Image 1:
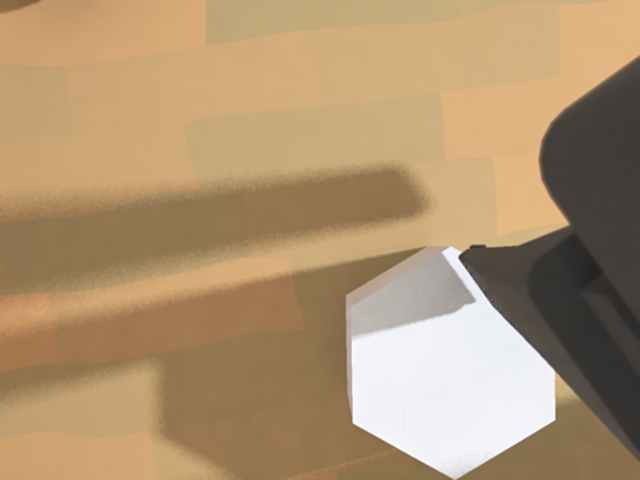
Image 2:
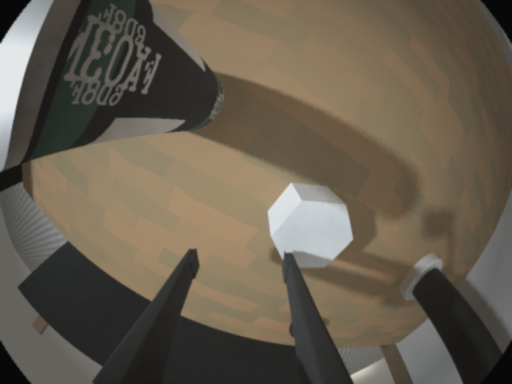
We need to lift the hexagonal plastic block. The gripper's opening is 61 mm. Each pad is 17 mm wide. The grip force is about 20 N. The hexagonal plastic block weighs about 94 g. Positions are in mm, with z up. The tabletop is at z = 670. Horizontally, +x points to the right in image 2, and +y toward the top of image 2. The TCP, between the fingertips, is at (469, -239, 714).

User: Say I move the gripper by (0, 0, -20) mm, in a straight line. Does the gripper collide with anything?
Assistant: Yes

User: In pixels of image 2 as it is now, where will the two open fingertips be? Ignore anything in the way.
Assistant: (204, 242) and (280, 244)

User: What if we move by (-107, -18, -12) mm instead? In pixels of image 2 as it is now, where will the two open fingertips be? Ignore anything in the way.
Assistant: (111, 250) and (158, 260)
